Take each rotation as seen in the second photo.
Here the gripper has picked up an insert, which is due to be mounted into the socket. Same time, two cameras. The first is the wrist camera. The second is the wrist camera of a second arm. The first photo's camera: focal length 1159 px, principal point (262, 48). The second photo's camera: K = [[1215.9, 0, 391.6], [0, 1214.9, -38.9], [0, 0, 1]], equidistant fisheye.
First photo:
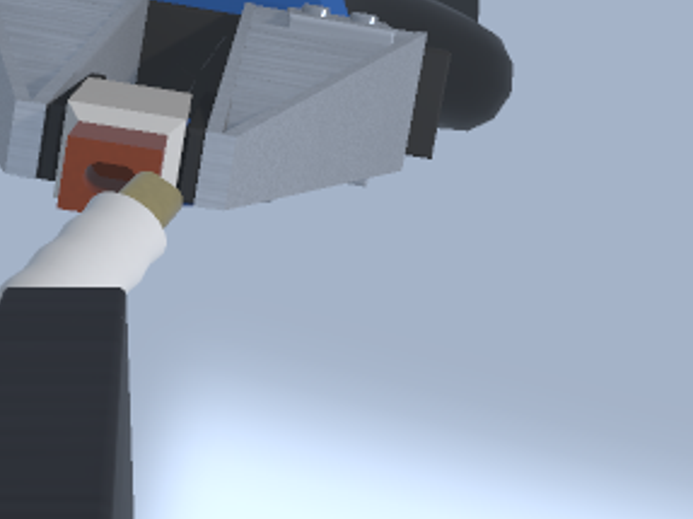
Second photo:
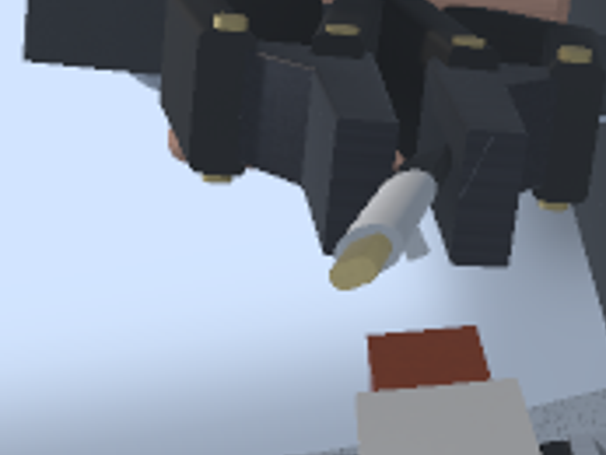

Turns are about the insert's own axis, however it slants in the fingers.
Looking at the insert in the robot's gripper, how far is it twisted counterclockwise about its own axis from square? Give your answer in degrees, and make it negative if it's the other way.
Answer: 31
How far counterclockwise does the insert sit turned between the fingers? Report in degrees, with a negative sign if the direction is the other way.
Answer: 31
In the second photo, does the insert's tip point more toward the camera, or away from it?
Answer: Toward
